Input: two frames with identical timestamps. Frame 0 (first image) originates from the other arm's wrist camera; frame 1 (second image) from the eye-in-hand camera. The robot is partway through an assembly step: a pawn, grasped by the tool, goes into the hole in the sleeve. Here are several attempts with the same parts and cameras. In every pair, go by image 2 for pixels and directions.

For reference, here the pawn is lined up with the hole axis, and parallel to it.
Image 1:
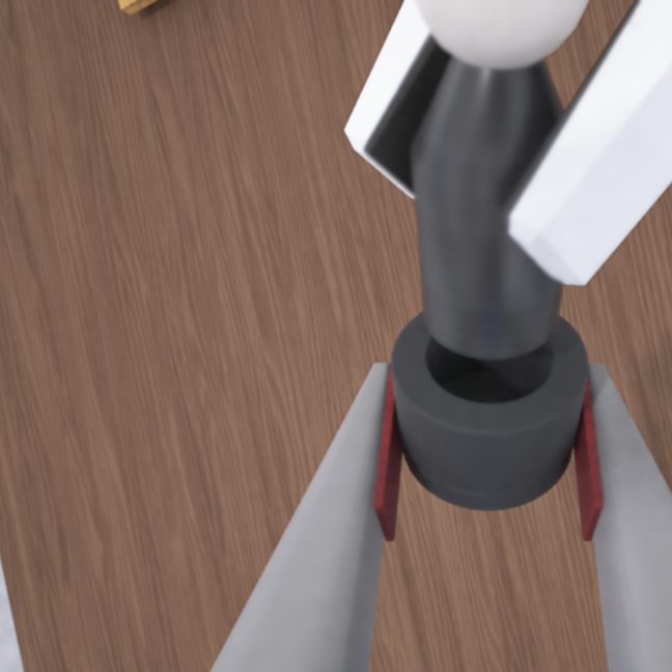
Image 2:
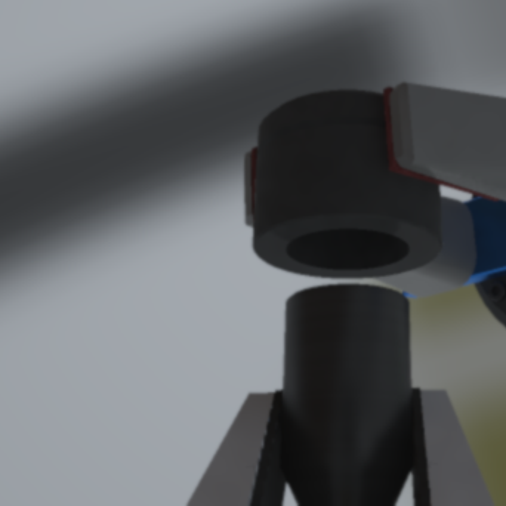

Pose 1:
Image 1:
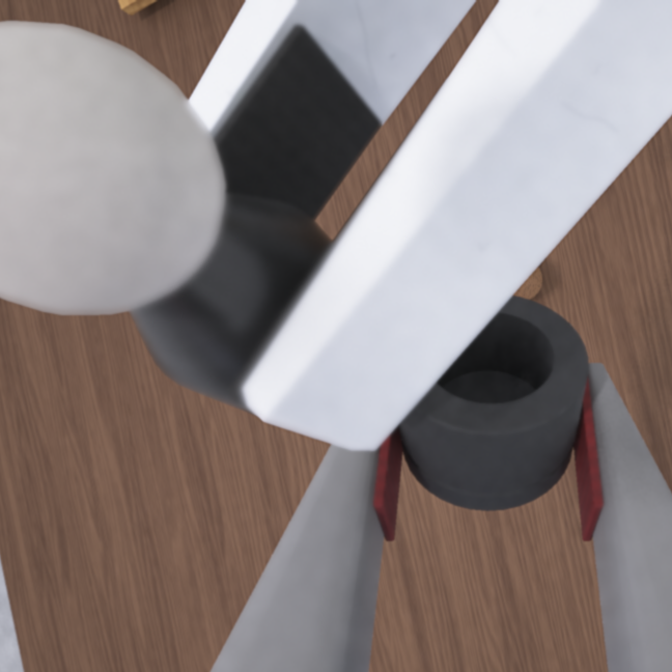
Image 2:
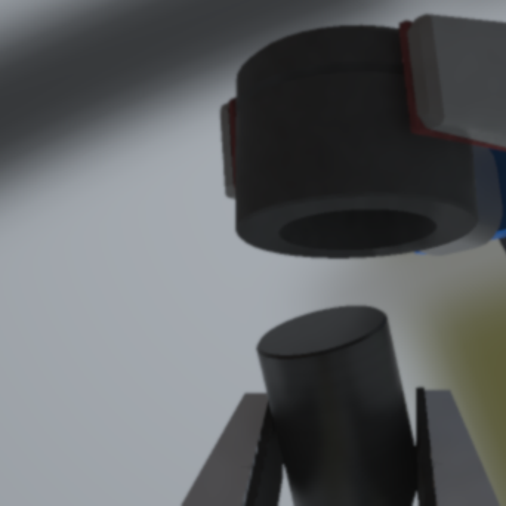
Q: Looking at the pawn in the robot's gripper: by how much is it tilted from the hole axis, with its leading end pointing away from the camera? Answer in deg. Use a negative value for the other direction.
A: -27
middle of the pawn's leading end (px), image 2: (321, 328)
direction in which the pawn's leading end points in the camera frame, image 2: [-0.20, -0.97, -0.14]

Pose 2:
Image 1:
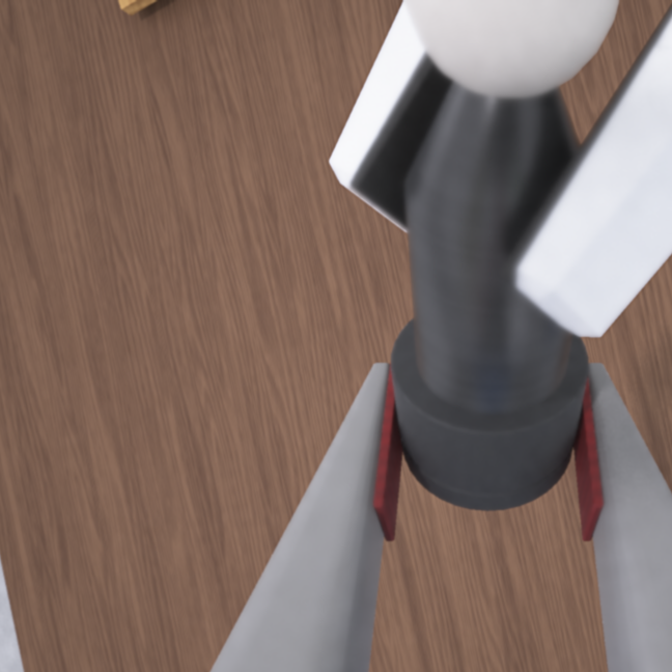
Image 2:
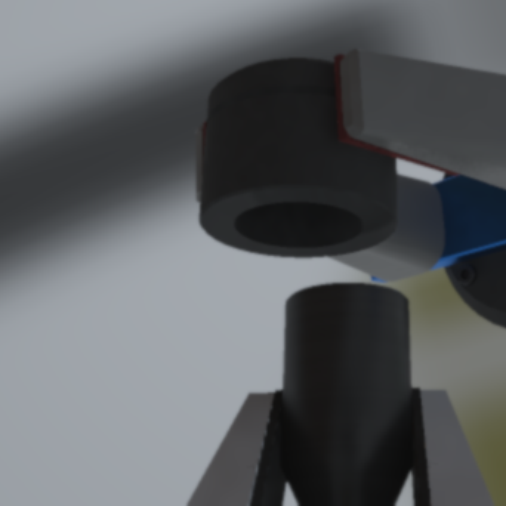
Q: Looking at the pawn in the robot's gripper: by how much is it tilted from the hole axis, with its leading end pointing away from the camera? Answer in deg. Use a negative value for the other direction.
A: 1
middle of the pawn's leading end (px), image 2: (347, 301)
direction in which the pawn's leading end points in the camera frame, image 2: [-0.02, -0.89, 0.45]

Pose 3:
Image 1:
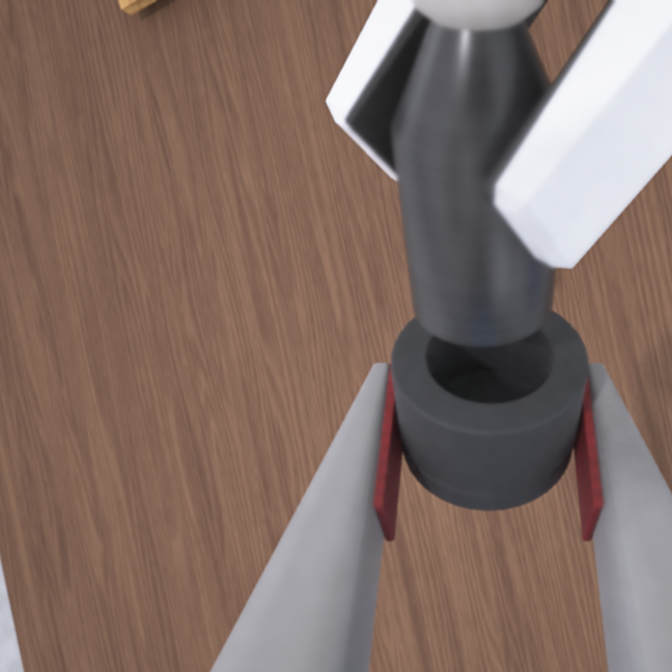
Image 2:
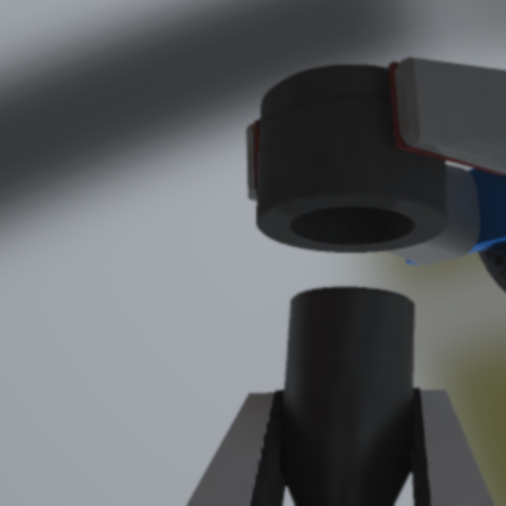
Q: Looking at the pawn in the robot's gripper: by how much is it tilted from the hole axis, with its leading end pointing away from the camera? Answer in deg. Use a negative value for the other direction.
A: 0
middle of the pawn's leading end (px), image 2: (352, 301)
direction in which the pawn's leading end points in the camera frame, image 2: [0.03, -0.92, 0.39]
